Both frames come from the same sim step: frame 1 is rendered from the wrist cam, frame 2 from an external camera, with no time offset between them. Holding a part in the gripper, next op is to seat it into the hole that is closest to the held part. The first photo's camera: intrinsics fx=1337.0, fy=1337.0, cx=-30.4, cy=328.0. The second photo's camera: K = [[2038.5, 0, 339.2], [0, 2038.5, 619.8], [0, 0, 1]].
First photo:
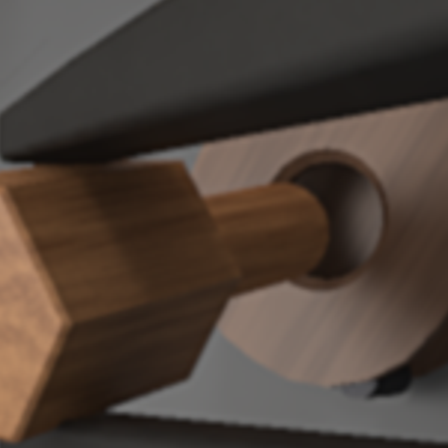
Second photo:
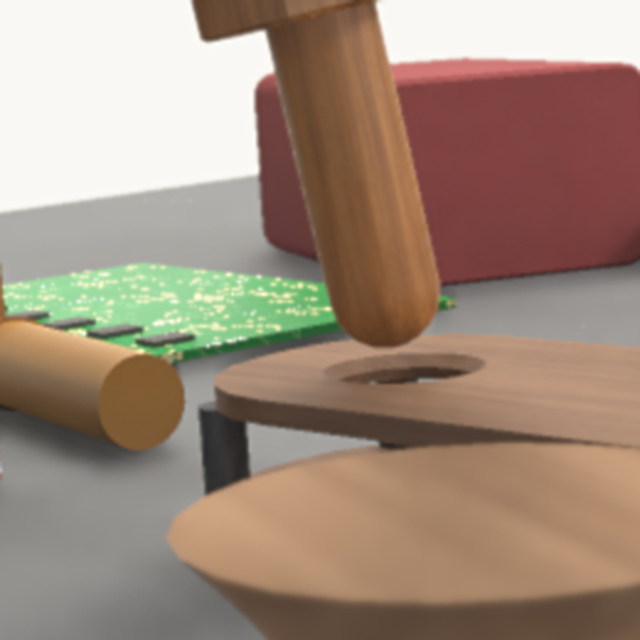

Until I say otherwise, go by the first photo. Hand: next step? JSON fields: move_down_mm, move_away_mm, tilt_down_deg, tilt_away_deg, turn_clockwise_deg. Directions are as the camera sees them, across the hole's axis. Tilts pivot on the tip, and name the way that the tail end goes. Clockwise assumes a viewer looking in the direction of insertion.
{"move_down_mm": -1.1, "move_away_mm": -1.3, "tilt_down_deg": -10, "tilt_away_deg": 1, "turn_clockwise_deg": 0}
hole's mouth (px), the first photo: [321, 220]
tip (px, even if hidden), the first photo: [301, 226]
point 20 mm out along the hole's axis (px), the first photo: [231, 209]
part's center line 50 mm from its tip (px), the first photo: [34, 292]
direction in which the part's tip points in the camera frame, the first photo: [0.67, -0.18, 0.72]
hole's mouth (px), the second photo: [404, 367]
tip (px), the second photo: [396, 345]
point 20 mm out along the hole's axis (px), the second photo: [394, 171]
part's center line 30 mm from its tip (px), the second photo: [329, 55]
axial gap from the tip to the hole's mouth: 2 mm
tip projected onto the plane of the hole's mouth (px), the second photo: [397, 365]
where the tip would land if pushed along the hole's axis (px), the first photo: [310, 227]
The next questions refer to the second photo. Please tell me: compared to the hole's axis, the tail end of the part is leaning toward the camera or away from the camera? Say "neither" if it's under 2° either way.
neither
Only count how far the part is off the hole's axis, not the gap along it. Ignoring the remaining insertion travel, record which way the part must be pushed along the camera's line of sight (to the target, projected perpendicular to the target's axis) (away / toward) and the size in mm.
Toward, 2 mm
